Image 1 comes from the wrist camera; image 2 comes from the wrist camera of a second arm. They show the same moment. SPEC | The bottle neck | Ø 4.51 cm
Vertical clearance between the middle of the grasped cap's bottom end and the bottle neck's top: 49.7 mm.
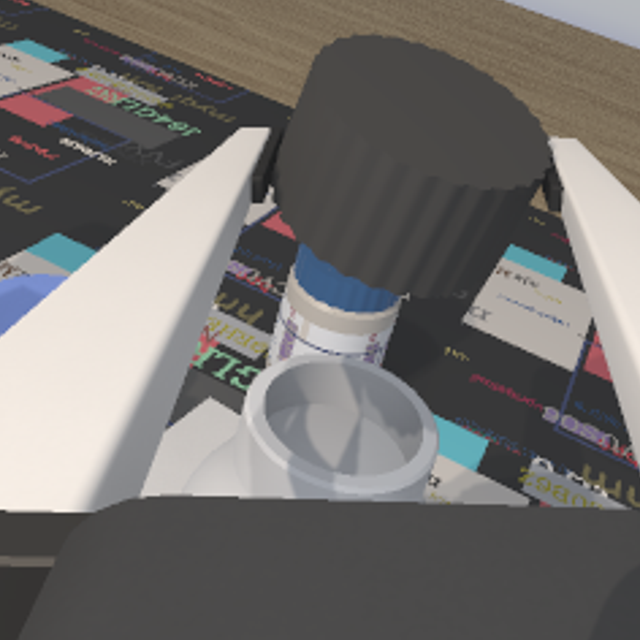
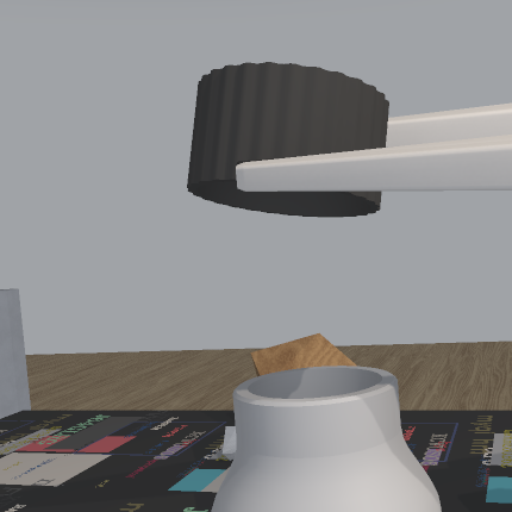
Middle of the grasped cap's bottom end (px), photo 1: (385, 209)
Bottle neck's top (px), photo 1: (344, 414)
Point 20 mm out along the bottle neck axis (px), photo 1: (367, 341)
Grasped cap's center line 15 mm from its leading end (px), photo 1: (412, 154)
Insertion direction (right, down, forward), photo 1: [-0.27, 0.90, 0.34]
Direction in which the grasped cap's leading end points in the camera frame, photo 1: [-0.37, 0.79, 0.48]
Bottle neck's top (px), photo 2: (315, 381)
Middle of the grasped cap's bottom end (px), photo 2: (284, 200)
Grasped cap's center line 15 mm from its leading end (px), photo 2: (289, 144)
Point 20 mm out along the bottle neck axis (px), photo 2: (309, 309)
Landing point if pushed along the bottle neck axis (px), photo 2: (299, 386)
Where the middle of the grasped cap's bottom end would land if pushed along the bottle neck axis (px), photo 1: (328, 397)
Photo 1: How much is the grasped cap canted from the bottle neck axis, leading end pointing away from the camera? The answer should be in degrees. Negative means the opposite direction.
9
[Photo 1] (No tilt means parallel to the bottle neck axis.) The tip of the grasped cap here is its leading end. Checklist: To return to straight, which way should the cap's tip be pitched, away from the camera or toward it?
The tip should be pitched 9° toward the camera.
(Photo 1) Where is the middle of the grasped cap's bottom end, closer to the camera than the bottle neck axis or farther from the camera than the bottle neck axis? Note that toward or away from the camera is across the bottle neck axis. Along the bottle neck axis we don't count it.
Farther
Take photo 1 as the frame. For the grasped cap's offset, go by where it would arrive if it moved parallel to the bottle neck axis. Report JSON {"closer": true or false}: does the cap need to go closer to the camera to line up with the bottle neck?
{"closer": true}
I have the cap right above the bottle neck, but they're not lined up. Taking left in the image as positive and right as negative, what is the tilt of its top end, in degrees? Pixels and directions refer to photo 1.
-7°
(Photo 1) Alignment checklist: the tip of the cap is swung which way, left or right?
left
